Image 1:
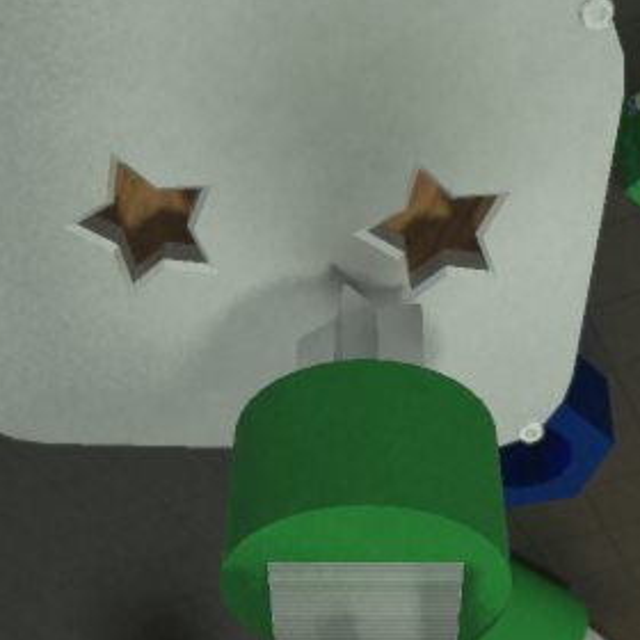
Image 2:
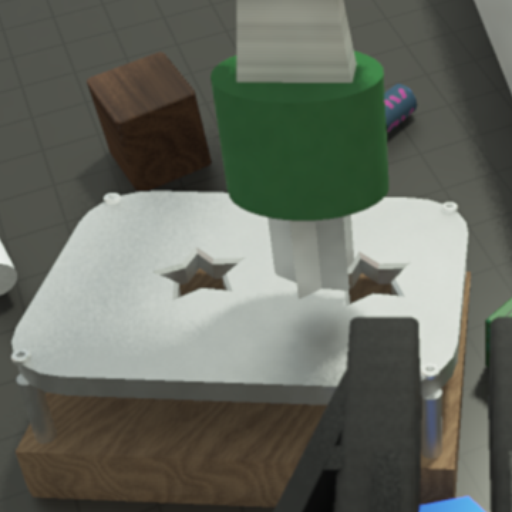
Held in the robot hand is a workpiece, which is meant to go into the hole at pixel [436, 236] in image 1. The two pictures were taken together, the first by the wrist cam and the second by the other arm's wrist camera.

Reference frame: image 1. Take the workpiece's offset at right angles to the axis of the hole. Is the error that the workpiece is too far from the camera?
Yes
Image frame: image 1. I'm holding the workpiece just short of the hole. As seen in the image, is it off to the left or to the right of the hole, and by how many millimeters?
To the left, 11.0 mm
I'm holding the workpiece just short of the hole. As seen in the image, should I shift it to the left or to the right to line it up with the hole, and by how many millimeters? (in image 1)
To the right, 11.0 mm
